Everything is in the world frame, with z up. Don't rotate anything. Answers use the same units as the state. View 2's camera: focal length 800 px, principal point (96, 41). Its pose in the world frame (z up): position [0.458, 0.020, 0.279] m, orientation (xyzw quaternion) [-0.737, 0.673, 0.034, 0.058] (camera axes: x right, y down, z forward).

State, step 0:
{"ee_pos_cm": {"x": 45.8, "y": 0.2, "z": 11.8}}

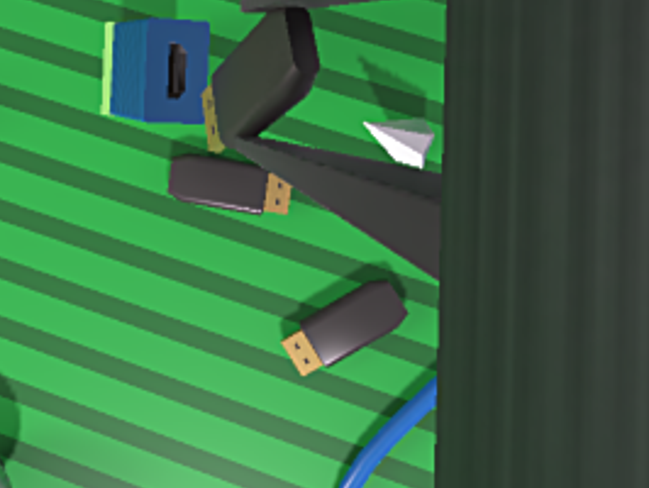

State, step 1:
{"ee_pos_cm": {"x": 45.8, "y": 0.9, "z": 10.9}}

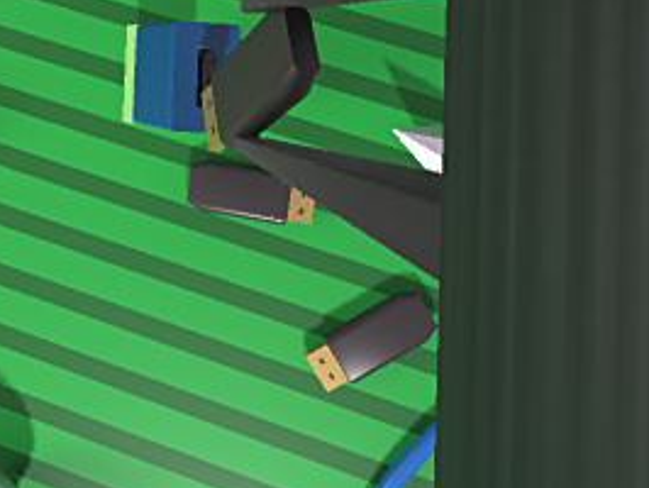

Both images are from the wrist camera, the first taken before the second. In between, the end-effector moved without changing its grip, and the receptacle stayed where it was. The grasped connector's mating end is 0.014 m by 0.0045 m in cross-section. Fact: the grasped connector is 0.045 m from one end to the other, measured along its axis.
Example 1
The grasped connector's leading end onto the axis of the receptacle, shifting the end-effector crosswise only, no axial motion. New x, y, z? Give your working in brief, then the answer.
Now at {"x": 45.8, "y": 0.9, "z": 10.9}
Move by {"x": 1.0, "y": -0.1, "z": -0.1}
x: 45.8 + 1.0 = 46.8
y: 0.9 - 0.1 = 0.8
z: 10.9 - 0.1 = 10.8
=> {"x": 46.8, "y": 0.8, "z": 10.8}

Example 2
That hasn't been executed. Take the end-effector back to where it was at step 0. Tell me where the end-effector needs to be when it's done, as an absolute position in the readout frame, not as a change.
{"x": 45.8, "y": 0.2, "z": 11.8}
